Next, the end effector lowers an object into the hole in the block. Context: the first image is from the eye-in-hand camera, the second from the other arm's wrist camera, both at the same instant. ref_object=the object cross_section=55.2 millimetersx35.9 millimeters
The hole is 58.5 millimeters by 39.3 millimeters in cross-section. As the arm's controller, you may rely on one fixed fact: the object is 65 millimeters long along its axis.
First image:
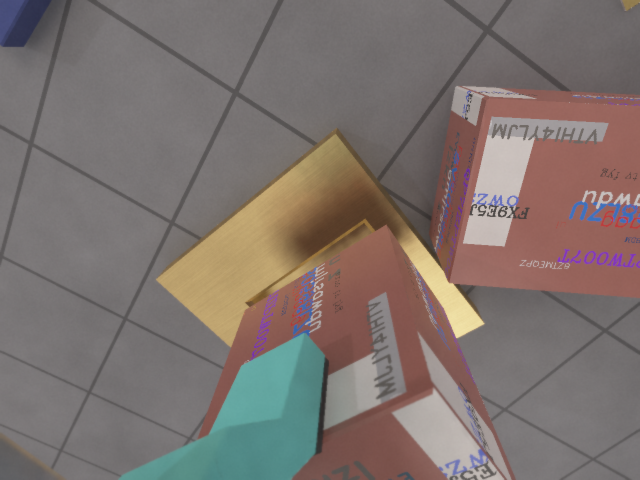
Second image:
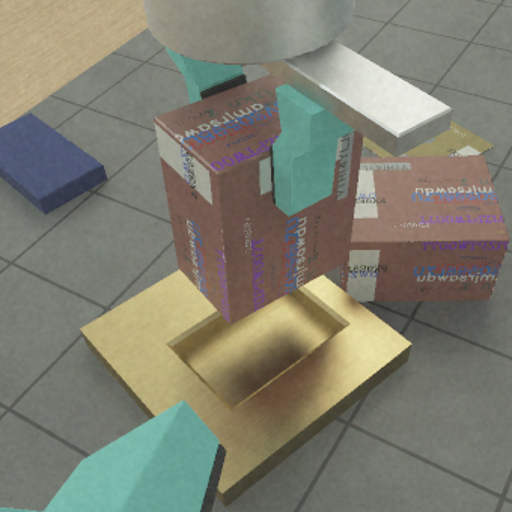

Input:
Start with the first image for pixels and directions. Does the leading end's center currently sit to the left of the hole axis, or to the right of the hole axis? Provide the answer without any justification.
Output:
right
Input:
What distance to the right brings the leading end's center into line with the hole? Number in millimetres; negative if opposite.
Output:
-3.1
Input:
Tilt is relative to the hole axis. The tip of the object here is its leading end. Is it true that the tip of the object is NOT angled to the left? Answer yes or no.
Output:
no
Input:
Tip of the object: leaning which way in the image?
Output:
Left
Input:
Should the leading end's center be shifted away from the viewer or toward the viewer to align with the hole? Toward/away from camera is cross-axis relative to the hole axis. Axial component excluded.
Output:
away
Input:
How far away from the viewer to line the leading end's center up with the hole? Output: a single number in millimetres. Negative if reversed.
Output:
+14.2
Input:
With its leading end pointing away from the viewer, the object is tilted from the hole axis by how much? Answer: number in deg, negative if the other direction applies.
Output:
+1
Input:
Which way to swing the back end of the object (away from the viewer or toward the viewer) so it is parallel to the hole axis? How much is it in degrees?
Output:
1° away
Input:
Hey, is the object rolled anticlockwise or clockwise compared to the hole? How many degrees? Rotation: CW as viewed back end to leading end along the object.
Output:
4° clockwise
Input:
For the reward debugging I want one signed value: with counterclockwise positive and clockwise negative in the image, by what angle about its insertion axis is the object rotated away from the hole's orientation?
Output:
-4°
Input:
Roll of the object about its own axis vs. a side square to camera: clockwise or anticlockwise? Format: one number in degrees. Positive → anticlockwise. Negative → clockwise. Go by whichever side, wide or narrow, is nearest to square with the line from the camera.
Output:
+33
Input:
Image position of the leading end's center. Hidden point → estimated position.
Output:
(343,308)
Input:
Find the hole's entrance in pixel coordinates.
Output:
(335,300)
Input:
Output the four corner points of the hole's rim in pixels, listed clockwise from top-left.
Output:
(250,303), (364,224), (423,297), (311,362)
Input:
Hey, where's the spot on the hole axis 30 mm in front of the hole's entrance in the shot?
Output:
(331,351)
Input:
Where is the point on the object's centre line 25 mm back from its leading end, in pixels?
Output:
(344,360)
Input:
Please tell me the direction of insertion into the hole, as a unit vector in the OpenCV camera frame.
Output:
[0.08, -0.44, 0.90]
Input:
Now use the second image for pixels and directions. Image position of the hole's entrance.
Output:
(258,333)
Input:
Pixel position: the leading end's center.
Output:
(264,265)
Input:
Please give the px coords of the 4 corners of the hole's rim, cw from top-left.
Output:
(171,343), (281,272), (345,323), (232,405)
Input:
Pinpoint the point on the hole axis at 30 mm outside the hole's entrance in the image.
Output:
(254,282)
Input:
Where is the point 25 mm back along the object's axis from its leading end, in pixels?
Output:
(262,214)
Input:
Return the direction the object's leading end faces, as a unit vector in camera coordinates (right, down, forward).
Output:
[0.00, 0.64, 0.77]
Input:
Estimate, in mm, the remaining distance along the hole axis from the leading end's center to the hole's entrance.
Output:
24.6 mm
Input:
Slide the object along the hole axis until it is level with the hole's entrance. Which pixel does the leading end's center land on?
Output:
(267,307)
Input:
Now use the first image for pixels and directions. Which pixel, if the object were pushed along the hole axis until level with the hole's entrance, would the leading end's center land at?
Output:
(344,270)
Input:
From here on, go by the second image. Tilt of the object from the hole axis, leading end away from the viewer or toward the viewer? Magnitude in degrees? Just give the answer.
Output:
1° toward
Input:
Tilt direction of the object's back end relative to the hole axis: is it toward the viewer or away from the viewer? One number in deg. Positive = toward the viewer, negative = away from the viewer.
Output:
-1
